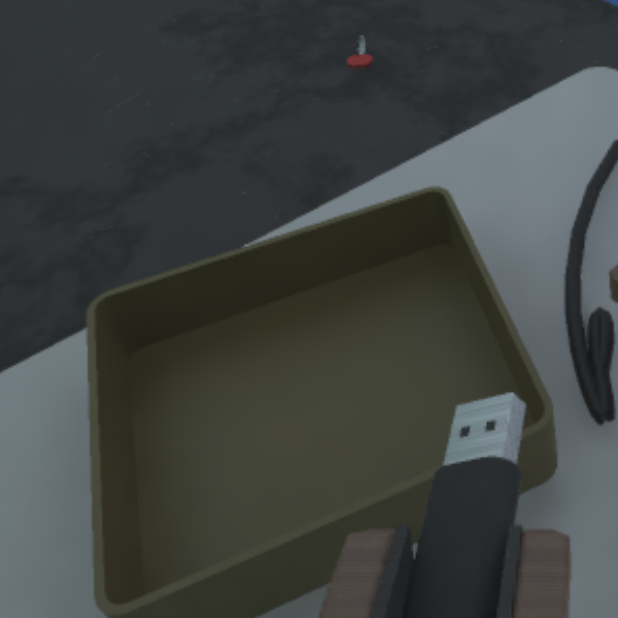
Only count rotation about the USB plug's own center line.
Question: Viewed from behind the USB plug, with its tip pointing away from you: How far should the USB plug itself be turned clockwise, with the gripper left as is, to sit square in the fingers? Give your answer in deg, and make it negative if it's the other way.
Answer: 29
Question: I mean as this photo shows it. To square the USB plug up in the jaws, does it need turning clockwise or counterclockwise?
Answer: clockwise
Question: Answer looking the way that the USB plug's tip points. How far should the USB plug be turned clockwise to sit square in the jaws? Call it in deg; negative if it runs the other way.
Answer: 29
